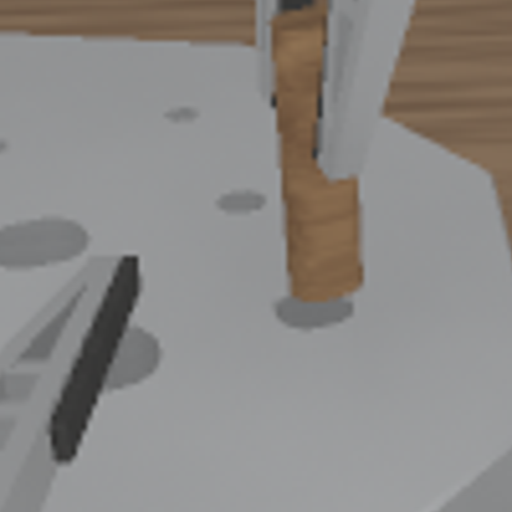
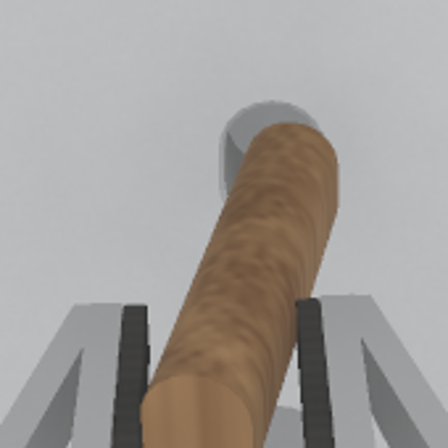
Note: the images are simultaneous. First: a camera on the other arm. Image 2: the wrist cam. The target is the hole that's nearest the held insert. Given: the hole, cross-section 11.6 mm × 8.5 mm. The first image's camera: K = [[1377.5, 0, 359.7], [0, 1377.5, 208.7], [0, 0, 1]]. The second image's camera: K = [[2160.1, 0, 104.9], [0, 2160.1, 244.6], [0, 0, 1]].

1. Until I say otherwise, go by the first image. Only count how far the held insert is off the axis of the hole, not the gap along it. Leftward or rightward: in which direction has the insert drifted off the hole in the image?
Rightward
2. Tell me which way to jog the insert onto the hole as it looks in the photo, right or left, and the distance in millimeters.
Left, 2 millimeters
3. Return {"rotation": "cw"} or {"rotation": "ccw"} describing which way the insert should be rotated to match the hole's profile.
{"rotation": "cw"}
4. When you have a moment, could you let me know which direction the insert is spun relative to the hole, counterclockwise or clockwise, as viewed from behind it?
Counterclockwise
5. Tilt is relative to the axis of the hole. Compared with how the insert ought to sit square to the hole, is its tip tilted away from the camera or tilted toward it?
Toward it
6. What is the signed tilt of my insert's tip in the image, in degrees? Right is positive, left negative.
7°
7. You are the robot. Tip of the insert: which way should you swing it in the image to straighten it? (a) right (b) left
b
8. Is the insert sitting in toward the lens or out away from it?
in
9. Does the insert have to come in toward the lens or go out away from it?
out
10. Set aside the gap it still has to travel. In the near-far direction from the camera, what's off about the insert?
It's too near the camera.
